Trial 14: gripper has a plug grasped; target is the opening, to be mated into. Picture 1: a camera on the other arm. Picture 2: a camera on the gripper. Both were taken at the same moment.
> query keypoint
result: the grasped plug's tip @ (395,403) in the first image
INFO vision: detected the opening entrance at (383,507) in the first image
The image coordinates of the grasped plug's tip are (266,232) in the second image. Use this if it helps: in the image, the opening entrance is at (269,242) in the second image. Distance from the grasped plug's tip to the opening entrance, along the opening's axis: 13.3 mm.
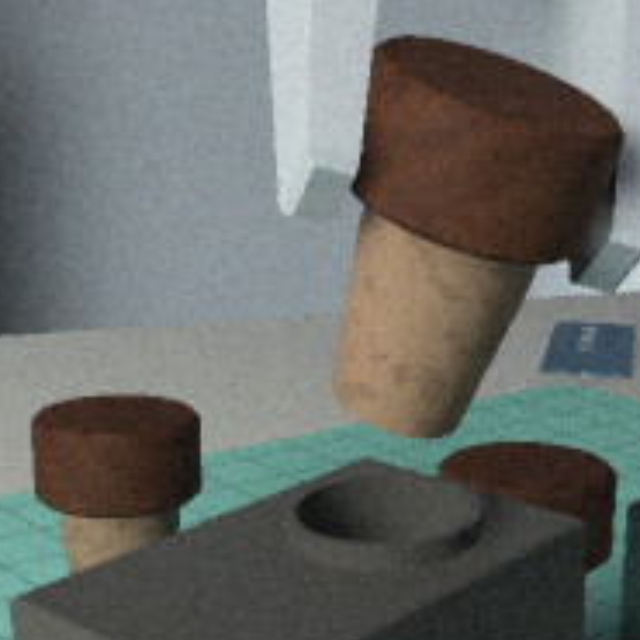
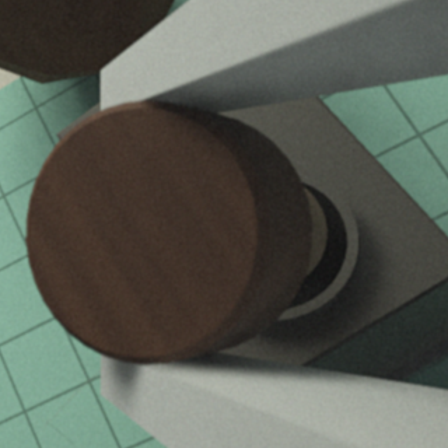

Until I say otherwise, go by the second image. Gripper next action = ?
Tilt the plug's tail end 18 deg right and 10 deg to the far side, pivoting on its tip. Shift the plug 2.7 mm to the far side. Then guide it straight in.
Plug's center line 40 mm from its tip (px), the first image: (496,102)
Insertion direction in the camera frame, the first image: [0.01, 0.93, 0.37]
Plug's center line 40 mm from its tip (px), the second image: (140,232)
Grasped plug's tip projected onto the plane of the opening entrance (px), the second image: (278,256)
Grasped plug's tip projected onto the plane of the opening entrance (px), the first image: (399,501)
